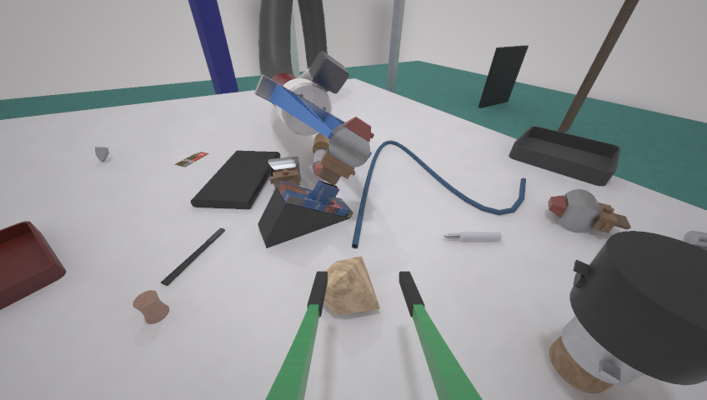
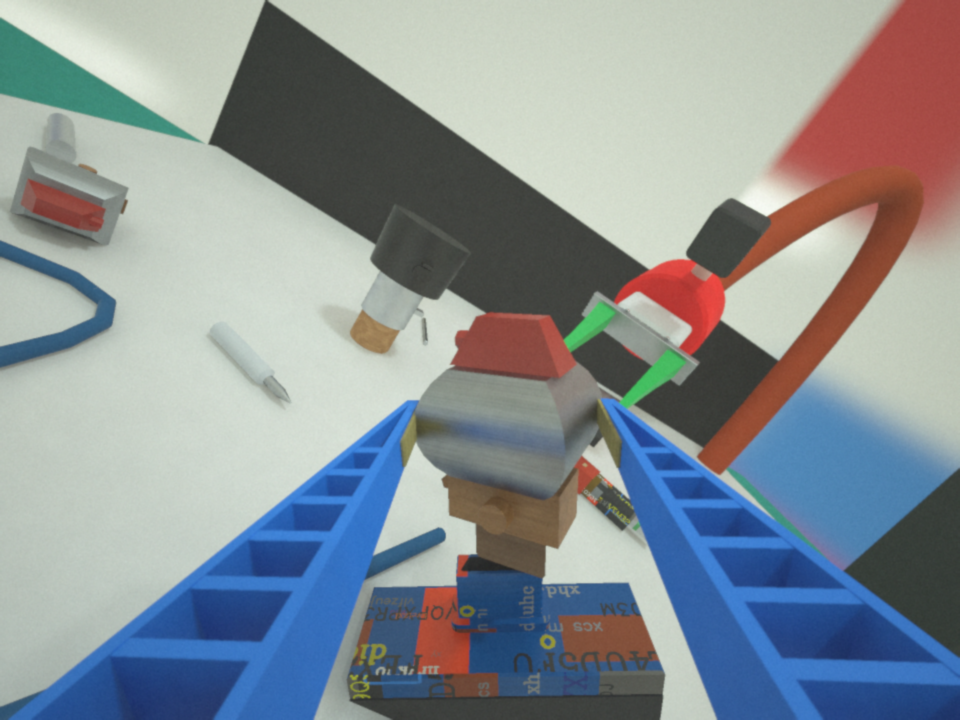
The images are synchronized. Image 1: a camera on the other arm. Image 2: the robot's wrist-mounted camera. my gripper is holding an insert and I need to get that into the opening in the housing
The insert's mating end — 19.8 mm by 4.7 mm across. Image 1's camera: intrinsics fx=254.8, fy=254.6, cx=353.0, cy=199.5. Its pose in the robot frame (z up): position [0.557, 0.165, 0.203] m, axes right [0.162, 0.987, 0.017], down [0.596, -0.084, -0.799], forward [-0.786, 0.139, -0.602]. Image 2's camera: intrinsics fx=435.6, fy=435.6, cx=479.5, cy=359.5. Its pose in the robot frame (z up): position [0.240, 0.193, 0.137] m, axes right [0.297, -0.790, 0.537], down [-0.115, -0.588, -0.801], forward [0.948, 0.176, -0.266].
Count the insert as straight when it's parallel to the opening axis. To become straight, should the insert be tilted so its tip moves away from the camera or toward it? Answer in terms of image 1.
It should be tilted so its tip moves toward the camera.

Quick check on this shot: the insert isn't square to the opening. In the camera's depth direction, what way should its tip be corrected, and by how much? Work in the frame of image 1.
Toward the camera, 4°

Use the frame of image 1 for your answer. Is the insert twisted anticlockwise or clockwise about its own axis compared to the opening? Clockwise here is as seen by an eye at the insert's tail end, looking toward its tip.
clockwise

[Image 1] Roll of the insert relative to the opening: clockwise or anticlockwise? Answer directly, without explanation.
clockwise

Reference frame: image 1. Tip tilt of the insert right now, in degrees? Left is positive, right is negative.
+2°

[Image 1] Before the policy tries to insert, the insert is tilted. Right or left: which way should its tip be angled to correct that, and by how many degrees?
Right, 2 degrees

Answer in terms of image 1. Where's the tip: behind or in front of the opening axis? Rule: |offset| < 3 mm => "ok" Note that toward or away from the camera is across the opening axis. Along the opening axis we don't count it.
ok
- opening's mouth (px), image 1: (329, 184)
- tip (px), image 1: (326, 180)
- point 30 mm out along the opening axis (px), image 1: (344, 158)
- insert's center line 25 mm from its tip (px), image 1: (340, 159)
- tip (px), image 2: (512, 561)
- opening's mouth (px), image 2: (498, 563)
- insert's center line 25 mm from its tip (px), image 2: (512, 476)
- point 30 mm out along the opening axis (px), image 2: (496, 466)
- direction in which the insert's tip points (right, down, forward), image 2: [0.02, 0.97, 0.23]
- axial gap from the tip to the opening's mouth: 2.3 mm
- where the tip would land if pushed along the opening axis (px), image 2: (512, 568)
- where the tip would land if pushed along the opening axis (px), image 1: (325, 182)

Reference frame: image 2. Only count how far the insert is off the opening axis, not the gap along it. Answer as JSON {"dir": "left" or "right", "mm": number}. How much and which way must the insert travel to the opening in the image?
{"dir": "left", "mm": 3.6}

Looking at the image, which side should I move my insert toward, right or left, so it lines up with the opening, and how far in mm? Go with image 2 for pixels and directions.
Left, 3.6 mm
